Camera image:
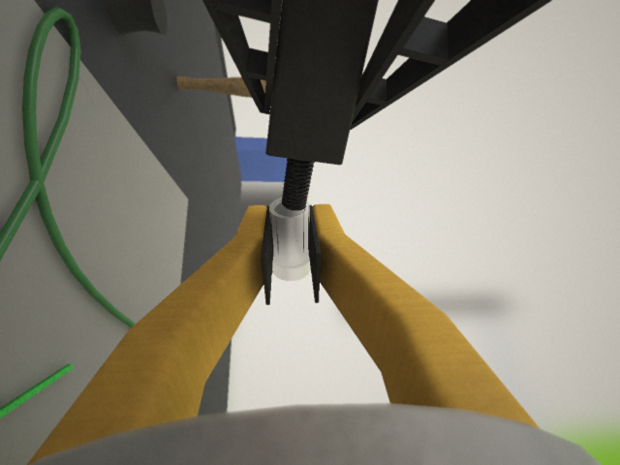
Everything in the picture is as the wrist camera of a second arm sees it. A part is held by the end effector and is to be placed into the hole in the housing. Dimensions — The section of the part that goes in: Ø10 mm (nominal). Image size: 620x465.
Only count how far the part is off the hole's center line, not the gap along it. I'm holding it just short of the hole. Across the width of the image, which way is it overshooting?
To the right.
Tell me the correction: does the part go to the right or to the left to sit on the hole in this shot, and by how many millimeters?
To the left, 2 millimeters
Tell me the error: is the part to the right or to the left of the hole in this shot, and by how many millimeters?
To the right, 2 millimeters
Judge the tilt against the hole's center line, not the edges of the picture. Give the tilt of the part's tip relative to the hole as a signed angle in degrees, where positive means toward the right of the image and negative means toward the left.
-9°
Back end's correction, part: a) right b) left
b
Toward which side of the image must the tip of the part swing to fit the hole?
Right
